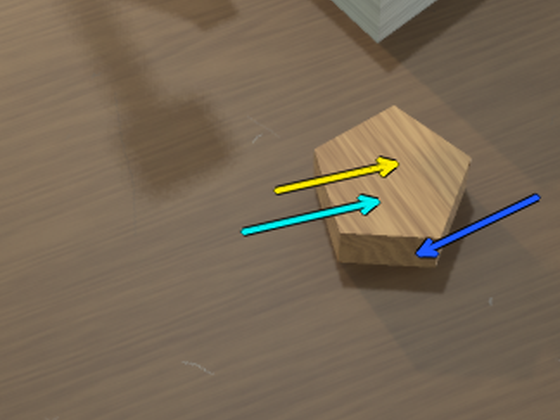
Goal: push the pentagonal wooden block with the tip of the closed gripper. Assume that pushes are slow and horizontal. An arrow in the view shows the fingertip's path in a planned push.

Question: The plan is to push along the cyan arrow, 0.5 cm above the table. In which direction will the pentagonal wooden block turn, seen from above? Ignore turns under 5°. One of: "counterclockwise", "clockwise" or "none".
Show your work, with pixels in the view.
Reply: The push goes from (244, 231) to (375, 201).
In the view, it goes mostly right.
The center of mass is at (390, 191). Projected to the push's height, it's at (389, 200).
The push's line passes through the center of mass.
Pushing right, through the center of mass, slides it with almost no turn.
Answer: none
